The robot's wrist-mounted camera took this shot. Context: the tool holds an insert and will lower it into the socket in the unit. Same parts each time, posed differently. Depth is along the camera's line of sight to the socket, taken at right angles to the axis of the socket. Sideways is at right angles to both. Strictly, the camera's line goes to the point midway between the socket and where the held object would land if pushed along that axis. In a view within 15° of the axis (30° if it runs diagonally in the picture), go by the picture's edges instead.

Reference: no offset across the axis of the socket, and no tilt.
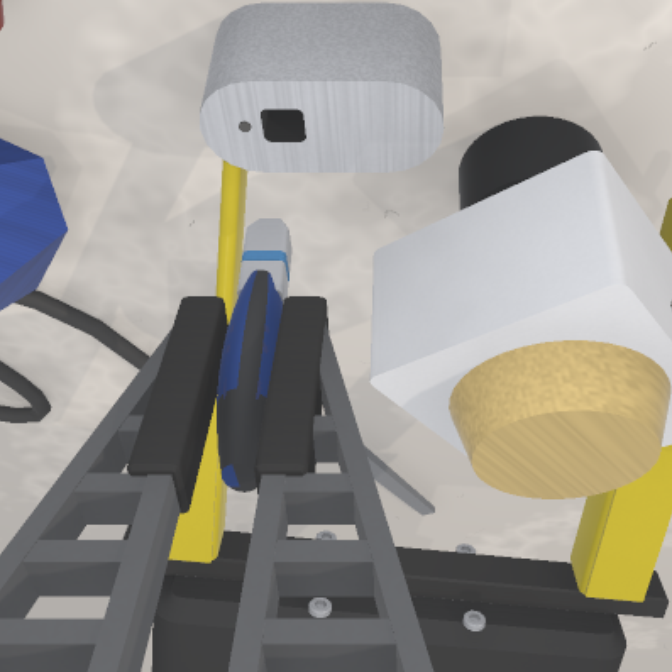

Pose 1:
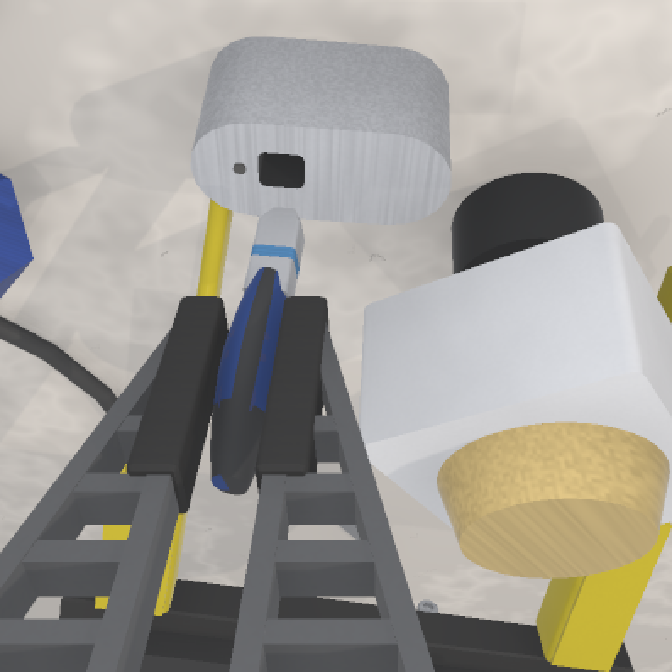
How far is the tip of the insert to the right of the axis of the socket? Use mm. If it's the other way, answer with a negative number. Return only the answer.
+1.4
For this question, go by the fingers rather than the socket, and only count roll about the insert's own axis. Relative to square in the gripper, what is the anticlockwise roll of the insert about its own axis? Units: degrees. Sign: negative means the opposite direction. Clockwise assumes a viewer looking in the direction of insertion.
0
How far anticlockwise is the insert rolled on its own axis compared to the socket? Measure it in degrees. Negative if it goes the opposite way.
+5
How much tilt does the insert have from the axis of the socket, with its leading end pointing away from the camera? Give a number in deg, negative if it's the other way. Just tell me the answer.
-9
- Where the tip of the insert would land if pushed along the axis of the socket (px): [290, 170]
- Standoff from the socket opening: 9.3 mm

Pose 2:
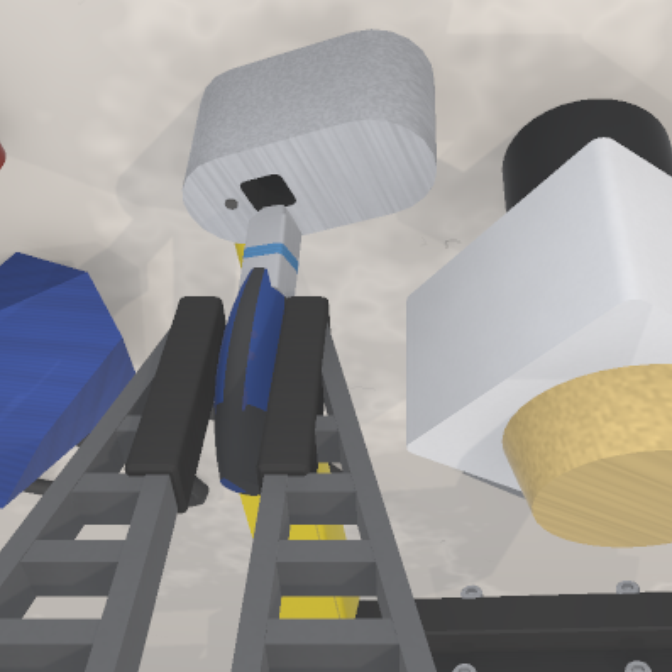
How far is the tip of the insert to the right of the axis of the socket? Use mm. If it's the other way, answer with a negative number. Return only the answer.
+1.7
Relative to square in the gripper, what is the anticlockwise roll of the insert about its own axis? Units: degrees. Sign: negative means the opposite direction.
+19
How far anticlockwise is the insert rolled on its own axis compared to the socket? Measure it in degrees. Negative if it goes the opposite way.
-1
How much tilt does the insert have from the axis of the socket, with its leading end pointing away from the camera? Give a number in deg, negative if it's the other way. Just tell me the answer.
-9
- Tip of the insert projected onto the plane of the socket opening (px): [281, 182]
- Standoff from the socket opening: 6.3 mm

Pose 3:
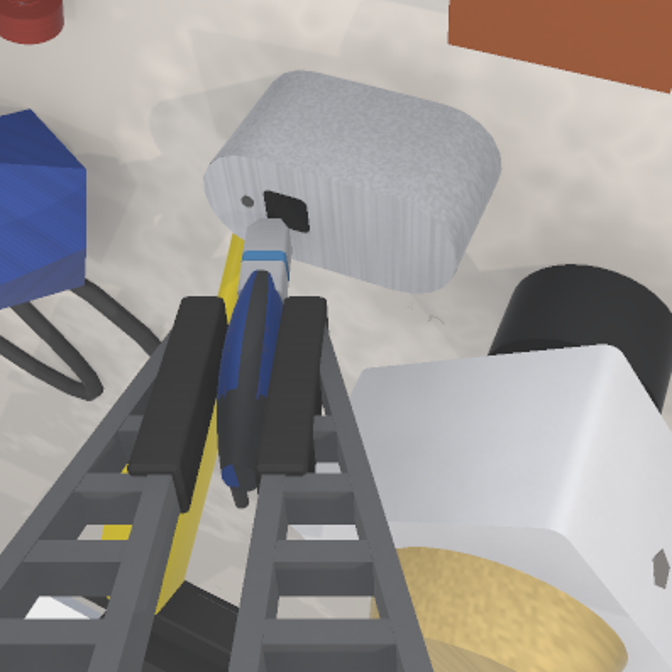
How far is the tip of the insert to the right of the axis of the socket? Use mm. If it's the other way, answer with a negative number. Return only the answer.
-0.7
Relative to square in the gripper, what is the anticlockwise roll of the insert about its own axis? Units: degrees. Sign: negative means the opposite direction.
0
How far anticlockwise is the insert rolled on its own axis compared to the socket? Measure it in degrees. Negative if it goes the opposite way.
0
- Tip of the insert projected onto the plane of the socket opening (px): [273, 222]
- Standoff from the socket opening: 0.8 mm

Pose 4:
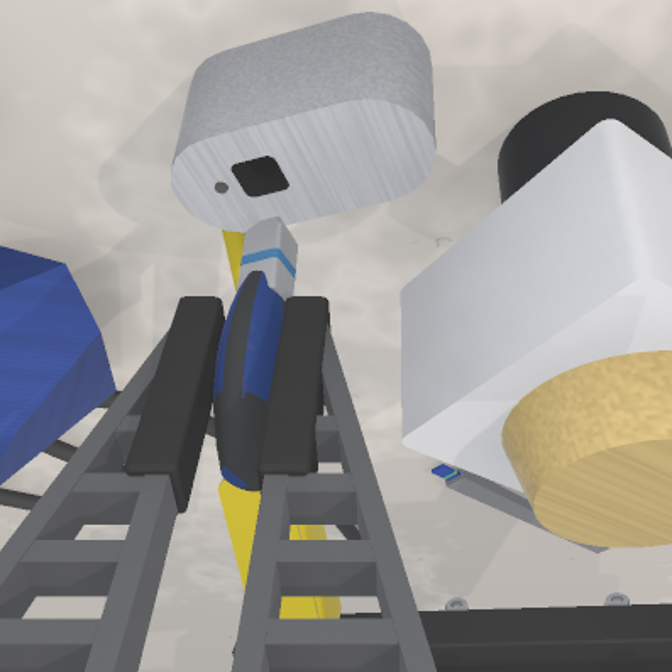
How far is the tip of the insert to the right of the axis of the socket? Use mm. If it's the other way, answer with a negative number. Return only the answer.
+2.8
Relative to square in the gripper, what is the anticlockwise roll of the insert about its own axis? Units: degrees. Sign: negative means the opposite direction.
+21
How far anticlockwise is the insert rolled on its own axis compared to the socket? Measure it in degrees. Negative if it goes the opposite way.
+3
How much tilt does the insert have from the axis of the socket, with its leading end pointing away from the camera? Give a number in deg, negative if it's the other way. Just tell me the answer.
-2
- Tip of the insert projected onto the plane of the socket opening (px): [276, 204]
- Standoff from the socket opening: 4.6 mm

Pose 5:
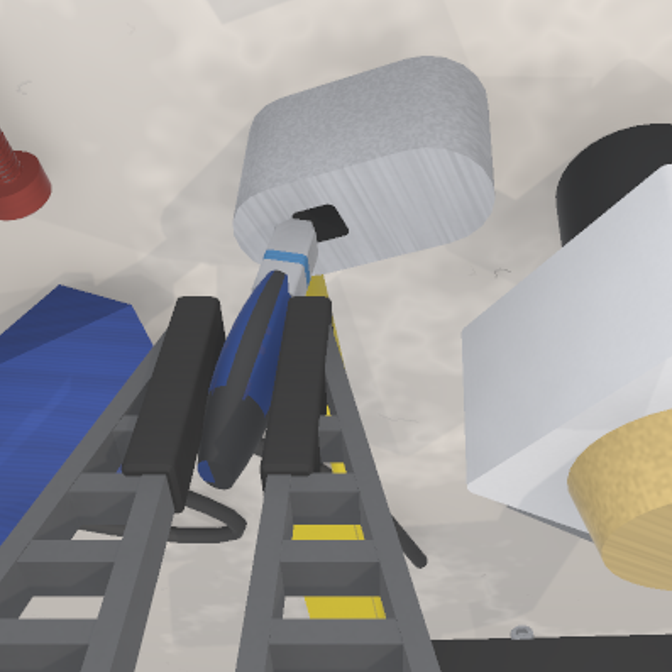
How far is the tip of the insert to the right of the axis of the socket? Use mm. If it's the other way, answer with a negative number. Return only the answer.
-2.8
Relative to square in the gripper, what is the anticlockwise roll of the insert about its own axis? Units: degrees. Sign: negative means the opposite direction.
0
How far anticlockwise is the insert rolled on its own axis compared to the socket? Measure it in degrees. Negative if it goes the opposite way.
-21
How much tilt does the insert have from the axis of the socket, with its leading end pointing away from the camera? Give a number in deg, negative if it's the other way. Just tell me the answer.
-3
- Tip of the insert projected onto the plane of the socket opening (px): [301, 225]
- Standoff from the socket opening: 0.5 mm

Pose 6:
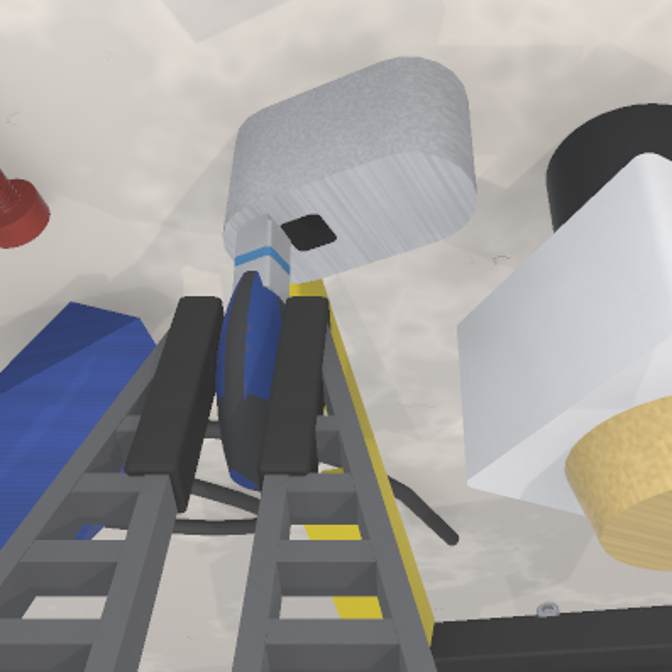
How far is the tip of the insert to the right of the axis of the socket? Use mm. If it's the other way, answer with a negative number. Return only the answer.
-6.6
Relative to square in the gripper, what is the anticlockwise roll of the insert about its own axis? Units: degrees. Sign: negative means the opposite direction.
+25
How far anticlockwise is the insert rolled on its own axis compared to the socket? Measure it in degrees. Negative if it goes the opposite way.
0
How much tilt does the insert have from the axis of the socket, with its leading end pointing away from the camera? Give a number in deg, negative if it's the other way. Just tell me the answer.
-1
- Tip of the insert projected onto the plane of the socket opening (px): [264, 222]
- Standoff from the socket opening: 0.2 mm

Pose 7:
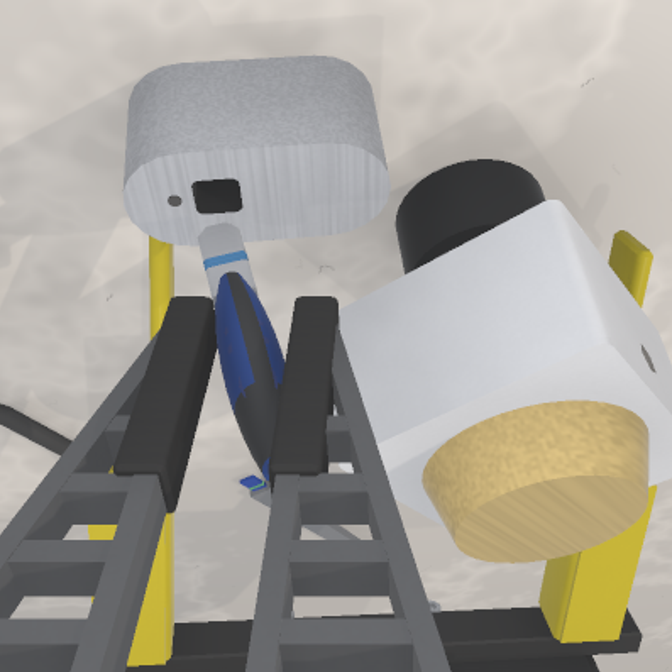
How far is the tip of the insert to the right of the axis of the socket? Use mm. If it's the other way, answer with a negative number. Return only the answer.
-0.1
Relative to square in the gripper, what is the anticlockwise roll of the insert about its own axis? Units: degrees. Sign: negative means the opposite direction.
0
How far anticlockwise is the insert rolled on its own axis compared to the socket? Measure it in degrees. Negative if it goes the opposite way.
+2
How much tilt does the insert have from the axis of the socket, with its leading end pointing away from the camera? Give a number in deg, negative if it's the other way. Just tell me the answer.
+2
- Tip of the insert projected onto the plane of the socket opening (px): [217, 207]
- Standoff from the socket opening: 5.3 mm
